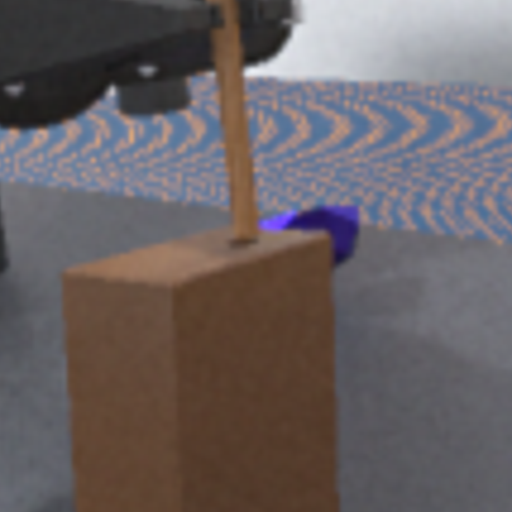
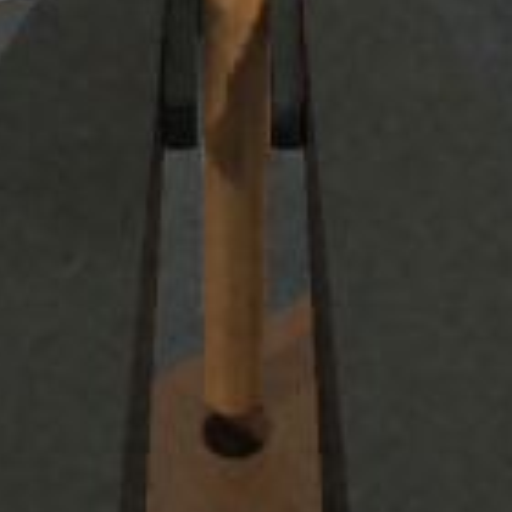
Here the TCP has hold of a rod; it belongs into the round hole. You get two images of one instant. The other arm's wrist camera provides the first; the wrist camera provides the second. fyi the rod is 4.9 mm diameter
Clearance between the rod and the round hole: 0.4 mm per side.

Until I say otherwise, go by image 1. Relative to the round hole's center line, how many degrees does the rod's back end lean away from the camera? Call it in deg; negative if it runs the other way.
-2

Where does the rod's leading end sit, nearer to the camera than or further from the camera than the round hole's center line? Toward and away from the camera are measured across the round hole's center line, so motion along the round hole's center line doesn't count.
nearer

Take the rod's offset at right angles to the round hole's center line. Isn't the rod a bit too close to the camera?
Yes

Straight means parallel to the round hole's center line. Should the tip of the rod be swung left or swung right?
It should be swung left.
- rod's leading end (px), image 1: (247, 236)
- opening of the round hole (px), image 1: (242, 242)
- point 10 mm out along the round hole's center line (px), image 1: (240, 188)
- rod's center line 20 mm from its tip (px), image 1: (235, 127)
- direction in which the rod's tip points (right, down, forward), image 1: [0.11, 0.97, 0.21]
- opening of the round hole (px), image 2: (236, 428)
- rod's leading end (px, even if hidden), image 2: (234, 396)
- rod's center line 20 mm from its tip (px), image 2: (234, 216)
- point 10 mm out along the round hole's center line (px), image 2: (226, 343)
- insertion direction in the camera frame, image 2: [0.08, 0.86, 0.51]
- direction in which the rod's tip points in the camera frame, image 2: [0.00, 0.86, 0.51]
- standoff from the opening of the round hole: 1.4 mm
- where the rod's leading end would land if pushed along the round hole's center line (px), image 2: (235, 408)
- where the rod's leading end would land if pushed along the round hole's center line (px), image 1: (247, 244)
